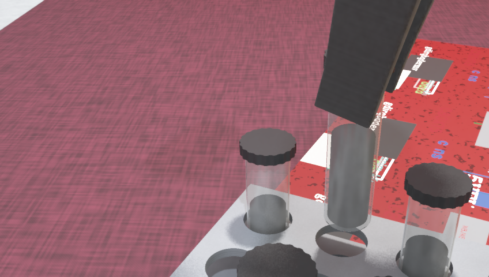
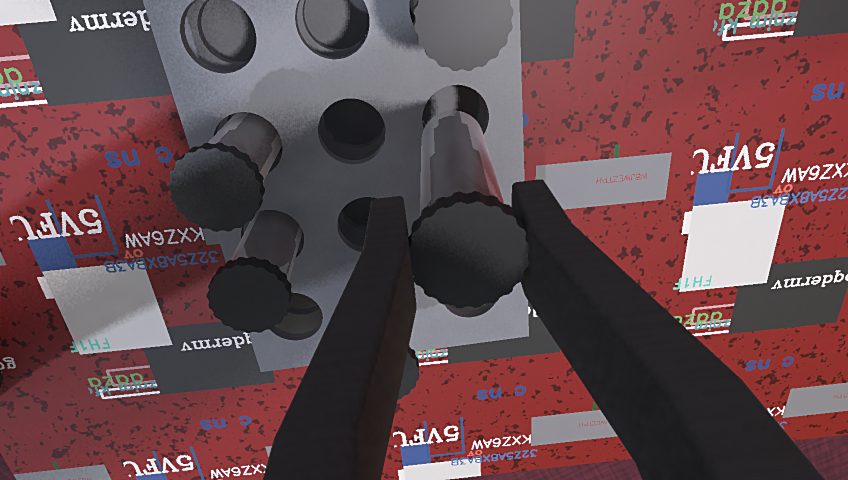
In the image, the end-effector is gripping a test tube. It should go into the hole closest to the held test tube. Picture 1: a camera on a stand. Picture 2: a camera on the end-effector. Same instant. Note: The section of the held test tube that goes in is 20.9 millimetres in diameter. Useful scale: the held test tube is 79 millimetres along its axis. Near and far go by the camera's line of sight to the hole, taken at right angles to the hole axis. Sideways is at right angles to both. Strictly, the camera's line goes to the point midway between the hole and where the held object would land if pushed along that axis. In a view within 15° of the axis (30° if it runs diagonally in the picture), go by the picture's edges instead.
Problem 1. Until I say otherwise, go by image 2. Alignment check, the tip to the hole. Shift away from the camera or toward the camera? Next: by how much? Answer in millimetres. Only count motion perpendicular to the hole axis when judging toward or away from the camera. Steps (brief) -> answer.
Image 2: tip at (452, 140), hole at (455, 118)
Image 1: tip at (347, 217), hole at (341, 239)
Let g be the gap along the axis, d the offset away from image 2's camera, and s the offset to the right in image 2
s ≈ -4.0 mm
In image 2 it looks 5.8 mm out along the axis: 0.28 g + 0.96 d + 0.03 s = 5.8
In image 1 it looks 10.1 mm out along the axis: 0.78 g + 0.03 d + 0.63 s = 10.1
Solving: g = 16.1 mm, d = 1.5 mm
Final answer: Toward, 1.5 mm
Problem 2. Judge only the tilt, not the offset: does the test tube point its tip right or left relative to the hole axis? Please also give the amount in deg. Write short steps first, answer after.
Tip at (452, 140)
50 mm back along its center line: (460, 201)
If it were straight, that would be at (474, 196)
The difference has a component of 14.5 px left
At about 3.89 px/mm, that's 14.5 / 3.89 = 3.7 mm
Its rear end leans asin(3.7 / 50) = 4° that way, so its tip points right
Final answer: Right, 4 deg
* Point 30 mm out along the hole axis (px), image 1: (345, 186)
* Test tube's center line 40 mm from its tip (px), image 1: (352, 142)
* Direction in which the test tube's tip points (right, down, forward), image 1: [0.04, 0.84, 0.55]
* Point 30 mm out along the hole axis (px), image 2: (467, 143)
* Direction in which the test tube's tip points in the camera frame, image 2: [0.00, -0.47, 0.88]
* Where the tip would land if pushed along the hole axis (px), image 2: (447, 127)
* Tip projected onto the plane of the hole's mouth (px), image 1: (344, 245)
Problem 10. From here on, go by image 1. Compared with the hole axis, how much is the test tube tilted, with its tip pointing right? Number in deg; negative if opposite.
0
